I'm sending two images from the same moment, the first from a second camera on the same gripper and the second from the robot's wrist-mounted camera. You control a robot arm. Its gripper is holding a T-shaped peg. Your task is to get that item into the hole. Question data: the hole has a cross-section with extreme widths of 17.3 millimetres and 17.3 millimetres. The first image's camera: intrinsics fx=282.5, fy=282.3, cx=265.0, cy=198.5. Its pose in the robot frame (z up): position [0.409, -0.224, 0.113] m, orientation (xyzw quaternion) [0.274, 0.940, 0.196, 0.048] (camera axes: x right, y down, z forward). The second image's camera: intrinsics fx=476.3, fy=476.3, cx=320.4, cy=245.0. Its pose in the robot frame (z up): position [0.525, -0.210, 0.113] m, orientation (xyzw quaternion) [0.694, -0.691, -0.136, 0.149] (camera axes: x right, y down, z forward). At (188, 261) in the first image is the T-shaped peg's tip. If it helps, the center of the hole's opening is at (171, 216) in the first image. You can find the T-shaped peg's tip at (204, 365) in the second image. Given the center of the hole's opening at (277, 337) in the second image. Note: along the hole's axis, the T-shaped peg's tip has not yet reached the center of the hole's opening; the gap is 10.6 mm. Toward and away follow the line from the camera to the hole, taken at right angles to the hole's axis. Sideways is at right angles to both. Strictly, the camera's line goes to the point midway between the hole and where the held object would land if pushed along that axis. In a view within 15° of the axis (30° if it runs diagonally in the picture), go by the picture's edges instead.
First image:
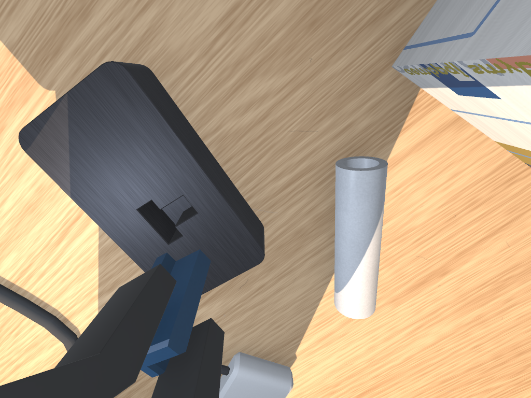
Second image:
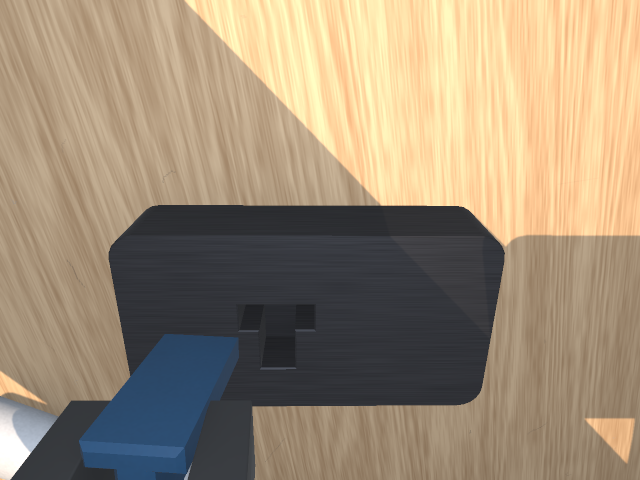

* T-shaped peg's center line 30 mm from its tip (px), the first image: (158, 343)
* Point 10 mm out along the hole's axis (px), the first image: (162, 229)
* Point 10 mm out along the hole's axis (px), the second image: (274, 364)
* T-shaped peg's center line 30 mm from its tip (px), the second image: (144, 472)
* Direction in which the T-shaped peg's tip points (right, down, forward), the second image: [0.07, -0.29, 0.95]
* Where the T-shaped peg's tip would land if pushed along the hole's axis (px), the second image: (214, 336)
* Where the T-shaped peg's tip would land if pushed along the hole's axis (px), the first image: (195, 244)
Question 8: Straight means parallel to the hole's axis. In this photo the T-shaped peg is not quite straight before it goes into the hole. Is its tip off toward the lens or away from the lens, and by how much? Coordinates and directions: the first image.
Toward the lens, 8°
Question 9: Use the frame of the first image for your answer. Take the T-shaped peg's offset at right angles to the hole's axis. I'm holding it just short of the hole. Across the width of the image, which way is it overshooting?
To the right.
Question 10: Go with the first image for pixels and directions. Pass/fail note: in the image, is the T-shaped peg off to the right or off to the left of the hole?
Off to the right
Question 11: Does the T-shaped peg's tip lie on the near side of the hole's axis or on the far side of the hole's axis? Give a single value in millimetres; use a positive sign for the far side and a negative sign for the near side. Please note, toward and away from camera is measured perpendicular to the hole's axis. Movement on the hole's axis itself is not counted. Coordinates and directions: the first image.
7.2
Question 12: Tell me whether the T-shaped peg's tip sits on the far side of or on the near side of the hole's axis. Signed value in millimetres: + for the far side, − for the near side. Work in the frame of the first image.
7.2
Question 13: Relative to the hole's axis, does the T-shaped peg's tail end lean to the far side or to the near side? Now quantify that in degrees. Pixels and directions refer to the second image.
Near side, 5 degrees
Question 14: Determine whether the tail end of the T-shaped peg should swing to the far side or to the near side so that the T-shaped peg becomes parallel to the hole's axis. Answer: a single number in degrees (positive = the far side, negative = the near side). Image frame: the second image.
5
